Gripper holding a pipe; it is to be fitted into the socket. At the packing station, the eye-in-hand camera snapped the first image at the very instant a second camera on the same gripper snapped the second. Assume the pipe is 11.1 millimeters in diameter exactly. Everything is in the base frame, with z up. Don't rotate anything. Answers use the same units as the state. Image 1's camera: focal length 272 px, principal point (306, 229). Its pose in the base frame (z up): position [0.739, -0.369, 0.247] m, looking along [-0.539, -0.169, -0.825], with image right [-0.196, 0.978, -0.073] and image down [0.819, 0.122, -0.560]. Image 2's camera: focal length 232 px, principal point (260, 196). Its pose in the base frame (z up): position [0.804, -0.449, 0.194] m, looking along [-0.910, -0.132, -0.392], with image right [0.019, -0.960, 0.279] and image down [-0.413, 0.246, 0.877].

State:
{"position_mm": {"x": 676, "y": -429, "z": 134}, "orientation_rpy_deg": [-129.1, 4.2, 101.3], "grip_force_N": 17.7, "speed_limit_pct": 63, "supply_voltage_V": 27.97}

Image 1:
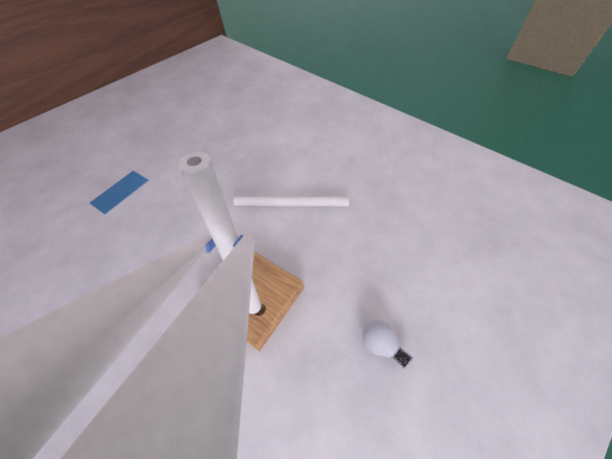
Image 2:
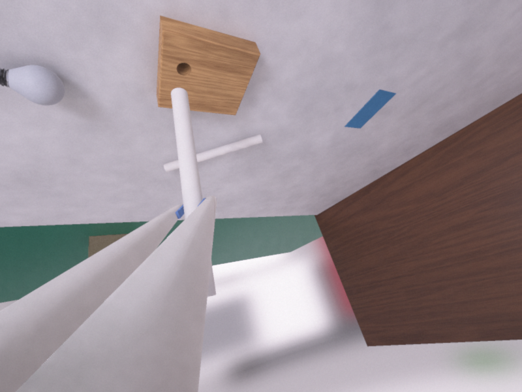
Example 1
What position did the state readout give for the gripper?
{"x": 676, "y": -429, "z": 134}
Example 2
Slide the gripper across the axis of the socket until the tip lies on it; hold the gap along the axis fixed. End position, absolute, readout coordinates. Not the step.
{"x": 668, "y": -435, "z": 134}
